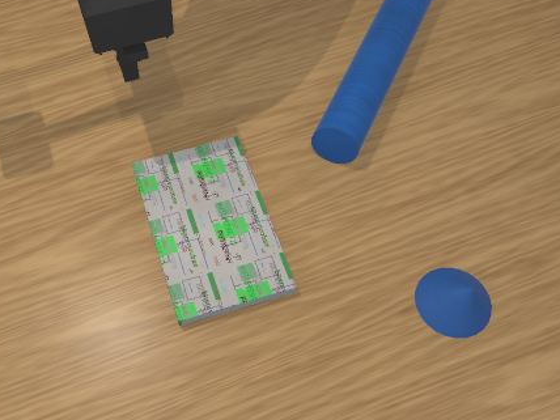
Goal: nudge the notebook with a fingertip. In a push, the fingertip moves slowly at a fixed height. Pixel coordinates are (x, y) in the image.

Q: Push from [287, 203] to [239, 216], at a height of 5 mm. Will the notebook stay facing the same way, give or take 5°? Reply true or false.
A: true
